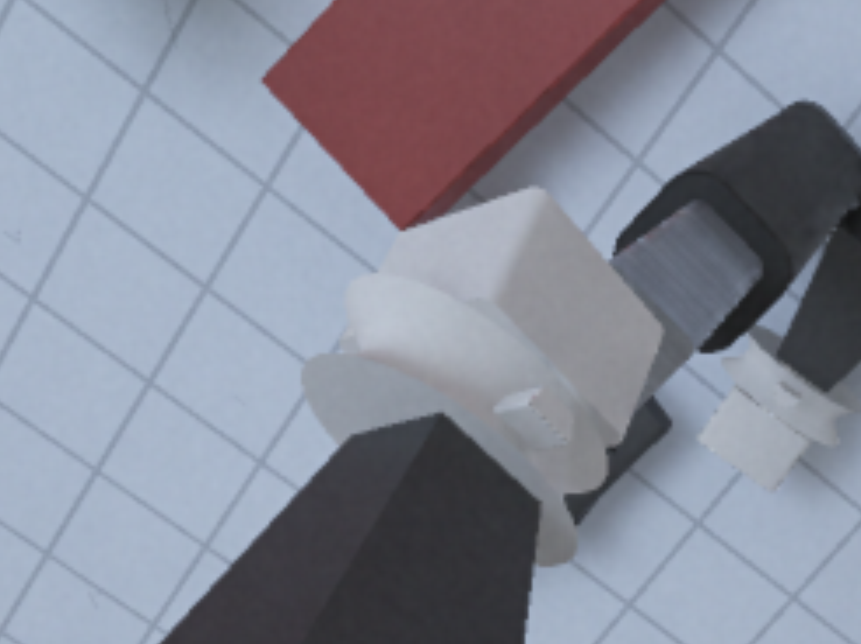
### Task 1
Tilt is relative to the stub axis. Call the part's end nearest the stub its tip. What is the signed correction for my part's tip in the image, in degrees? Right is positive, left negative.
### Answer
-8°
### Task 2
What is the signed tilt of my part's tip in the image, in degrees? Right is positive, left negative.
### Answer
8°
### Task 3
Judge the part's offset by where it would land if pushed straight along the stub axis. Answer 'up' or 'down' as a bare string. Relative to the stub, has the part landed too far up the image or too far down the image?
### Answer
up
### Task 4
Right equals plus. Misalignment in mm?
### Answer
-2 mm
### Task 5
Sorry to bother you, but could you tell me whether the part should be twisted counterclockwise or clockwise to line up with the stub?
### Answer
Counterclockwise
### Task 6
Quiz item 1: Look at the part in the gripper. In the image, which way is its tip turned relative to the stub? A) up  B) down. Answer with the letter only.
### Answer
A
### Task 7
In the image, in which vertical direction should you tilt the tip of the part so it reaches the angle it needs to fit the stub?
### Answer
Down
